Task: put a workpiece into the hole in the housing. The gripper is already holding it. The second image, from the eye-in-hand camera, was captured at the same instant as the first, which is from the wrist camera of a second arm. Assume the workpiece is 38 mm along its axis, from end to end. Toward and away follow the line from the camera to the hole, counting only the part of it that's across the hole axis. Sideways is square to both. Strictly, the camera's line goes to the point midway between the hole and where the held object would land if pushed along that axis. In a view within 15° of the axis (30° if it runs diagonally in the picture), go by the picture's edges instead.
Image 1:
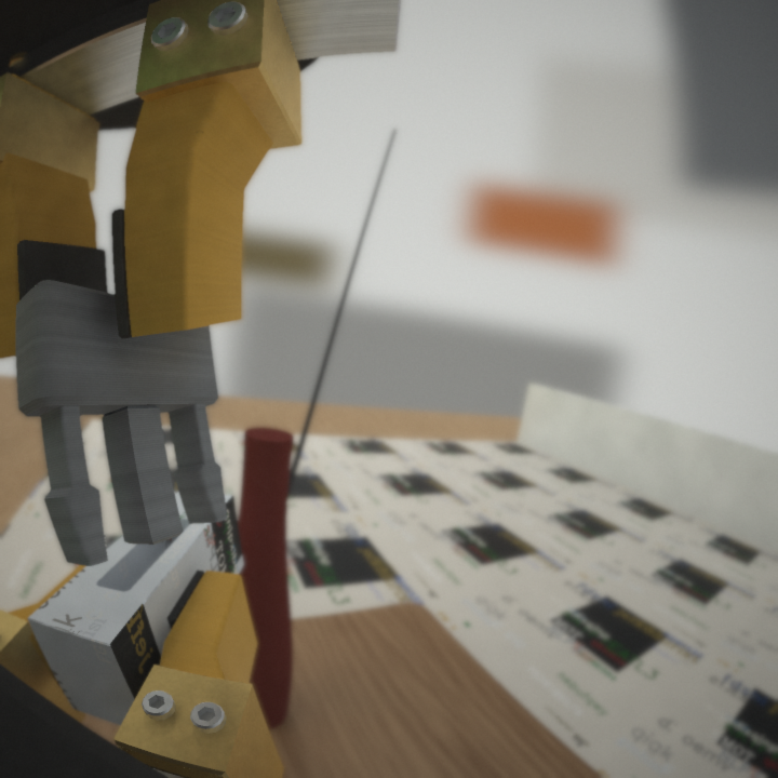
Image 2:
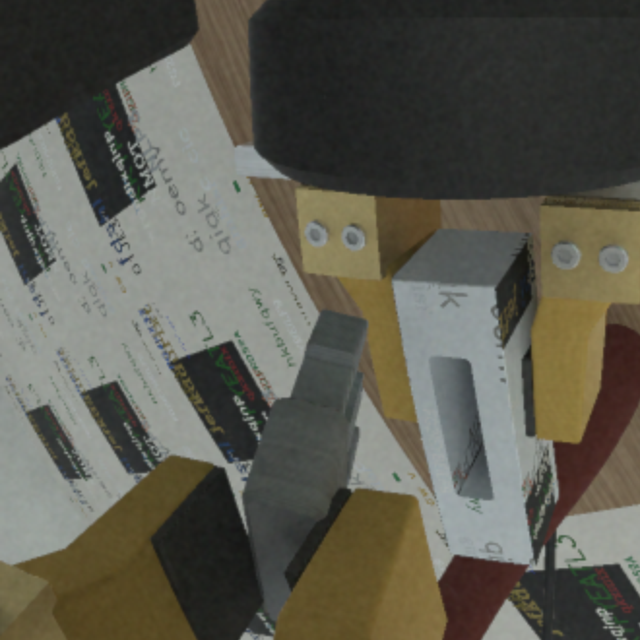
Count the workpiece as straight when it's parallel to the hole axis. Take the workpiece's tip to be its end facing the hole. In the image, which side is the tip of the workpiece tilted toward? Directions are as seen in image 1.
Right
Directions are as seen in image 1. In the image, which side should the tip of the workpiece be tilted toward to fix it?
Left
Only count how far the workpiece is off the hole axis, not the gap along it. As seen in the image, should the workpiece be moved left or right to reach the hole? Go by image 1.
Left
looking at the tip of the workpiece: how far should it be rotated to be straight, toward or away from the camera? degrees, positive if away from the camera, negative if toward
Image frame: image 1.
+17°
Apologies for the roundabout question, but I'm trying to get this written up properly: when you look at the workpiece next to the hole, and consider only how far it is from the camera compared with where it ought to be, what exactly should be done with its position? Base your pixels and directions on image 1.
Move it farther from the camera
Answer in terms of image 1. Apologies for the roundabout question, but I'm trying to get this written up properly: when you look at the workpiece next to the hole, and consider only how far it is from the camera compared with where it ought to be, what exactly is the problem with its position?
It's too close to the camera
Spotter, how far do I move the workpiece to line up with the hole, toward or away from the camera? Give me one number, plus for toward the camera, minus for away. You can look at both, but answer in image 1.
-24 mm
